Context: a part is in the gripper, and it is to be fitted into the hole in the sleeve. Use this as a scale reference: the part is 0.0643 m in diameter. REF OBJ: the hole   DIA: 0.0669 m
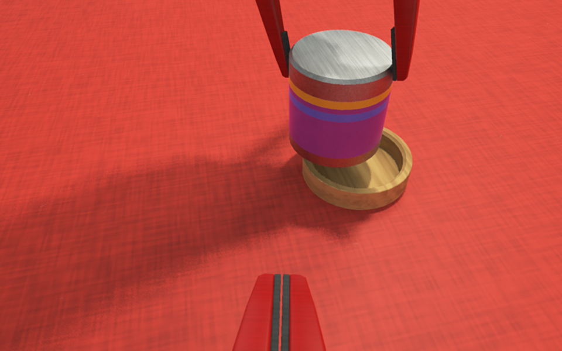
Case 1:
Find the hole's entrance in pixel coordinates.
[357, 153]
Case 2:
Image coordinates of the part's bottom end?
[334, 138]
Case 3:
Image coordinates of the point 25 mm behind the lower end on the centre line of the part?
[336, 109]
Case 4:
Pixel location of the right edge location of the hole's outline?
[403, 158]
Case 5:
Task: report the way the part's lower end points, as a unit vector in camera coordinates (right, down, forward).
[0.01, 0.71, 0.70]
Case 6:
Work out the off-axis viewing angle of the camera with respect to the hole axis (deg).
48.7
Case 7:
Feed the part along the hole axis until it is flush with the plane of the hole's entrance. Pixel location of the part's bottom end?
[332, 151]
